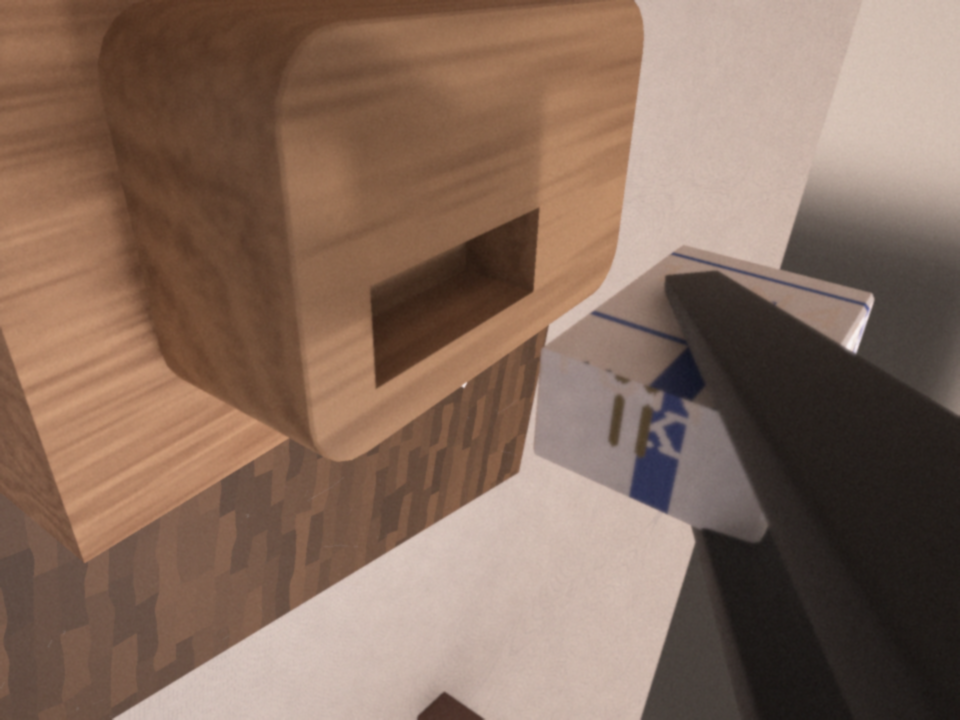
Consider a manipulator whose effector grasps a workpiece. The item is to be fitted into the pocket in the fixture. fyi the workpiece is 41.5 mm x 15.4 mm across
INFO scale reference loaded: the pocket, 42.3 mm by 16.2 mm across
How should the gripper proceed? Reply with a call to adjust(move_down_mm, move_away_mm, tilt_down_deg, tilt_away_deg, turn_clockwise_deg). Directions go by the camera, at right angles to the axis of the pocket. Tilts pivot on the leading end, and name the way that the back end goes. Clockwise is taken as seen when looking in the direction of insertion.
adjust(0.4, -0.1, 0, 0, 0)

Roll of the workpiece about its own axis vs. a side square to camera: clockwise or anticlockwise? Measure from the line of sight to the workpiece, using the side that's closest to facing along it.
Anticlockwise

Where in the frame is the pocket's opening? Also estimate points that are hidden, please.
(465, 289)

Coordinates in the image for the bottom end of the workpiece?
(613, 337)

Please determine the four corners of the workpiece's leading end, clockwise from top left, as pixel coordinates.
(541, 348), (678, 248), (663, 329), (533, 446)

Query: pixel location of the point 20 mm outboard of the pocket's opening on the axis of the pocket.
(575, 327)

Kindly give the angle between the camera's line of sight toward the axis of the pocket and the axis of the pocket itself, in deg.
57 deg

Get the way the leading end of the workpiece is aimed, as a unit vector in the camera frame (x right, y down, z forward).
[-0.81, -0.32, 0.48]

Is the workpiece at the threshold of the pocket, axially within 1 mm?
No

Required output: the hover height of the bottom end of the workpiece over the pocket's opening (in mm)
26.0 mm

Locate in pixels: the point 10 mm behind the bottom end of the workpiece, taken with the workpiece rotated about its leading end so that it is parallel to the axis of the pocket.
(680, 359)

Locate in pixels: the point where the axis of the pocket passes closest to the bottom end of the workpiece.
(612, 339)

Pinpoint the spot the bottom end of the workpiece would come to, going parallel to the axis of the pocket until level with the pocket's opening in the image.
(466, 287)
